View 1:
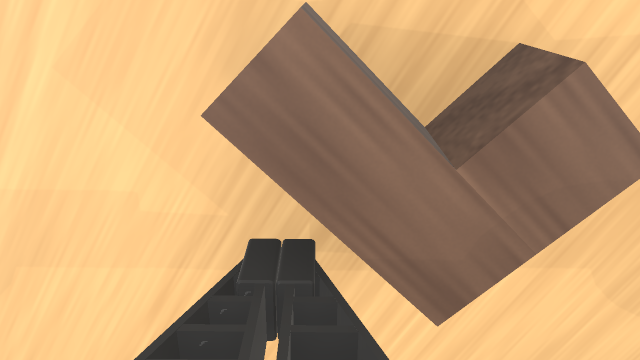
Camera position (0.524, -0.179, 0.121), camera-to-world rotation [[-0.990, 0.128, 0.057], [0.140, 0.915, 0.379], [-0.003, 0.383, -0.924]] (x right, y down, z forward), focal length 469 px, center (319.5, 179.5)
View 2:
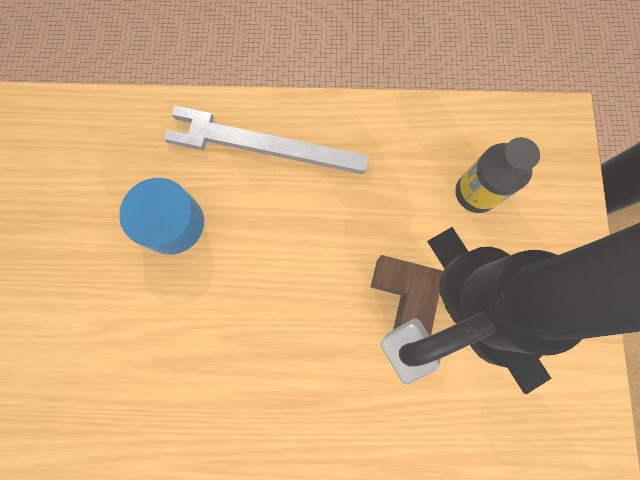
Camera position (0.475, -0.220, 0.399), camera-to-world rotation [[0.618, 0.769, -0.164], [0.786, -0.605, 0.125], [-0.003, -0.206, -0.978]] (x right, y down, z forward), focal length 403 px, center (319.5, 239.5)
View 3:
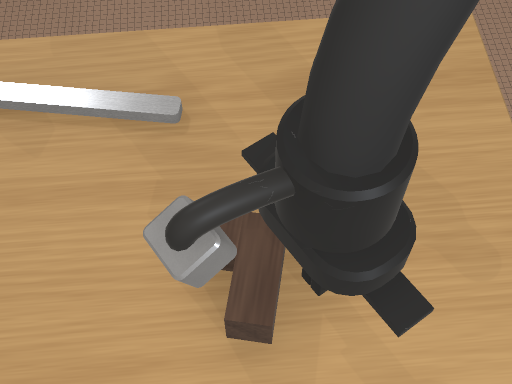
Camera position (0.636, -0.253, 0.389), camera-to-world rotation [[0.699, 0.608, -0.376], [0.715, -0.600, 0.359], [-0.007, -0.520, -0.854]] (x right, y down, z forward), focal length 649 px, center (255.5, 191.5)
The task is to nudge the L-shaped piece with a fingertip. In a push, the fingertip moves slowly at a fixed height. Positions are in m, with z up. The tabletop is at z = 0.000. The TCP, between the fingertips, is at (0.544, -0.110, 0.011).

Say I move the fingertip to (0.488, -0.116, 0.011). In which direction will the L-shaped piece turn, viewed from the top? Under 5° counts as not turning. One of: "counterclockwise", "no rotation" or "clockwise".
counterclockwise

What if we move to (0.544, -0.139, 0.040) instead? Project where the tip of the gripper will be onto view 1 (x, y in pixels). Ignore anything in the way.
(245, 220)

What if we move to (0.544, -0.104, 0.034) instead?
(279, 342)

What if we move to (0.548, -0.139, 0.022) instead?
(241, 186)

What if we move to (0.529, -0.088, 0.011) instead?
(346, 322)
